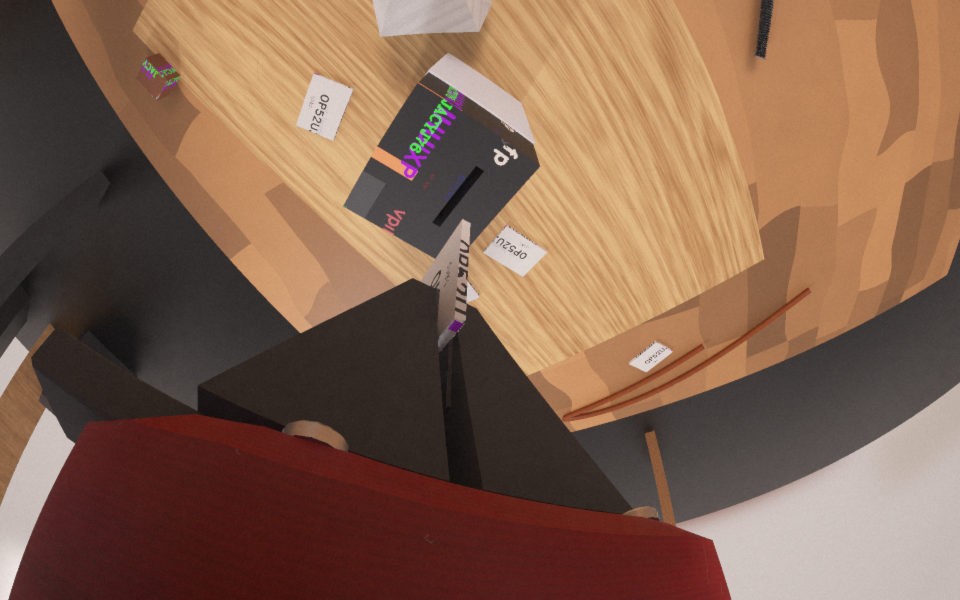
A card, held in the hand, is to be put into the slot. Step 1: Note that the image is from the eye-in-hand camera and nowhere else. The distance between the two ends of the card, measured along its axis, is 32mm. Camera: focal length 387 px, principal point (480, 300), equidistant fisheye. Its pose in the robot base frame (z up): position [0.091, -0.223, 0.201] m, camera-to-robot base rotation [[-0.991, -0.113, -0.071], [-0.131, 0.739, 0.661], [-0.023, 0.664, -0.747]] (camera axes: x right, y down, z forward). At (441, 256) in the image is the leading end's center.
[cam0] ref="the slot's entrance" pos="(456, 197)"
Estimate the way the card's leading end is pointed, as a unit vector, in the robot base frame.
[0.02, -0.01, -1.00]
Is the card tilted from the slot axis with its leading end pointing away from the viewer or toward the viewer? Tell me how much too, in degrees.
0°
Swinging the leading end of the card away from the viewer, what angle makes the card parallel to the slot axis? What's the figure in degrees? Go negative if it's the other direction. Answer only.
0
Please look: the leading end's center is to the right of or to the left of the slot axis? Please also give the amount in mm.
left, 1.5 mm
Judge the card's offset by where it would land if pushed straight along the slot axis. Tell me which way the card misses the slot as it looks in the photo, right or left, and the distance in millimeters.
Left, 1.5 millimeters
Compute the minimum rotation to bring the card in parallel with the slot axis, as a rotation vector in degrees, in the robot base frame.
[1, 1, 0]
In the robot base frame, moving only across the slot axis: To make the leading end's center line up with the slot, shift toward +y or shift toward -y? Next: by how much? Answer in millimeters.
+y, 0.5 mm
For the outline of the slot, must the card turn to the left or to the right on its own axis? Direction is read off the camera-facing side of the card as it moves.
right
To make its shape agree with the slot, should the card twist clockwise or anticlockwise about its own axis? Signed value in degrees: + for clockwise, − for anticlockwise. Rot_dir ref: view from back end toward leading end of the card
4
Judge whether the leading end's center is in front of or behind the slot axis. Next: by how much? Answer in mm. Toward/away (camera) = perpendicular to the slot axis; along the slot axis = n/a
in front, 0.5 mm
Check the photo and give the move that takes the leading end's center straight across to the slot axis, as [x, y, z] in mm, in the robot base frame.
[-1.4, 0.5, 0.0]
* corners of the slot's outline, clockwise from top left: (476, 165), (484, 171), (439, 227), (432, 222)
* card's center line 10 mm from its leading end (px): (437, 283)
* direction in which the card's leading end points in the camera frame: [0.01, -0.67, 0.74]
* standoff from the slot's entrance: 33.7 mm
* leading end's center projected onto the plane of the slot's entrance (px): (452, 195)
